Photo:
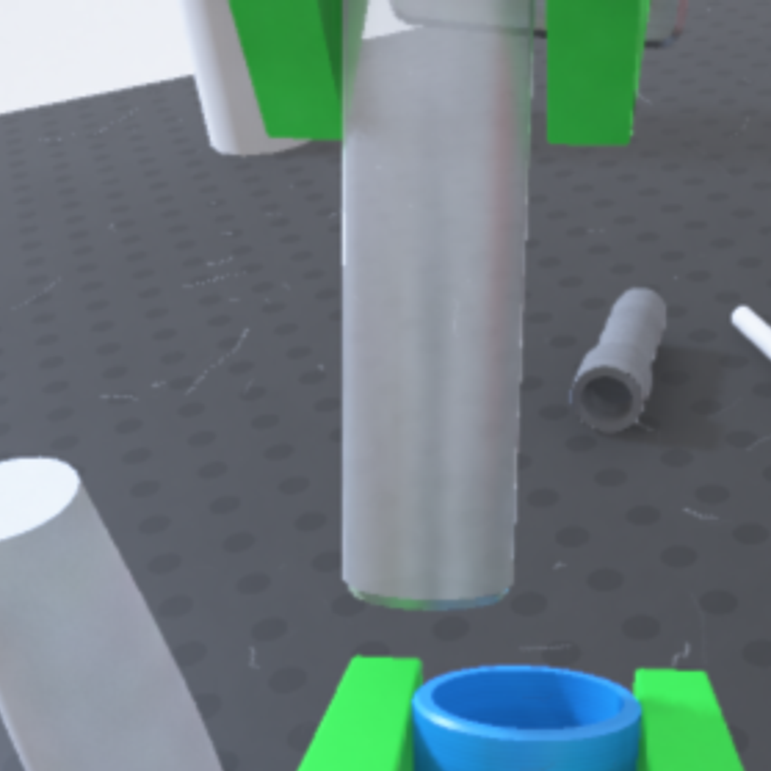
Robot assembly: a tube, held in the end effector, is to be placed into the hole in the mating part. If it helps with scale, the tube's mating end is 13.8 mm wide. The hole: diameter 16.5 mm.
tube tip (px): (428, 592)
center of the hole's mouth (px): (527, 697)
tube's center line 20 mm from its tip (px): (433, 340)
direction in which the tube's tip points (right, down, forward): [-0.03, 0.96, 0.28]

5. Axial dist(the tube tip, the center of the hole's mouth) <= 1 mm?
no
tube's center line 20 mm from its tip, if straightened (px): (433, 340)
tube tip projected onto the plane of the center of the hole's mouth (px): (426, 696)
